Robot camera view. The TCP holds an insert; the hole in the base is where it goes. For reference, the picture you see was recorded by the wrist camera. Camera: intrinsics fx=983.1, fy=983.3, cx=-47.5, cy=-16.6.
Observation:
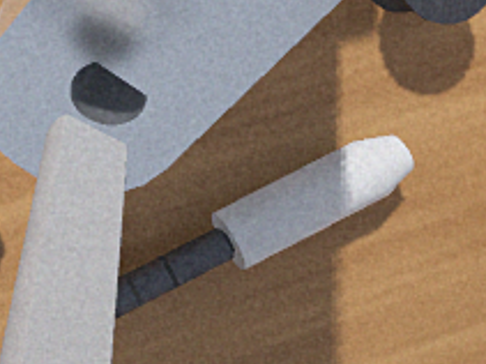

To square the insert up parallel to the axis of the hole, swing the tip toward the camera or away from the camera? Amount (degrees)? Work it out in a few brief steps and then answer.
Tip at (86, 146)
20 mm back along its center line: (67, 276)
If it were straight, that would be at (62, 284)
The difference has a component of 8.5 px toward the camera
At about 8.47 px/mm, that's 8.5 / 8.47 = 1.0 mm
Its rear end leans asin(1.0 / 20) = 3° that way, so its tip points away from the camera
So: 3° toward
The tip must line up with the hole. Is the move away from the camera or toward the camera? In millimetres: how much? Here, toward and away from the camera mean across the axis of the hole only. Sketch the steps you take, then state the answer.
Tip at (86, 146), hole at (108, 93)
Gap along the axis ≈ 11.3 mm
Pushed straight in, it lands at (96, 87)
Its miss has a component of 4.3 px toward the camera
Scale that way ≈ 7.25 px/mm
Offset = 4.3 / 7.25 = 0.6 mm
So: 0.6 mm away
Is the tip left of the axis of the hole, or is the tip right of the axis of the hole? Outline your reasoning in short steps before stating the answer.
Tip at (86, 146), hole at (108, 93)
Gap along the axis ≈ 11.3 mm
Pushed straight in, it lands at (96, 87)
Its miss has a component of 13.0 px left
Scale that way ≈ 8.83 px/mm
Offset = 13.0 / 8.83 = 1.5 mm
So: Left
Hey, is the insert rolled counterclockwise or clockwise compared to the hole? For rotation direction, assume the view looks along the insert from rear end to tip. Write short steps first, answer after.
Across its tip, its midline runs from (49, 127) to (122, 164)
Matched to the hole, that would run from (52, 124) to (119, 168)
So it's rolled about 8° counterclockwise
So: Counterclockwise
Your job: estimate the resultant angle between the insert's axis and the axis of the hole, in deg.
3
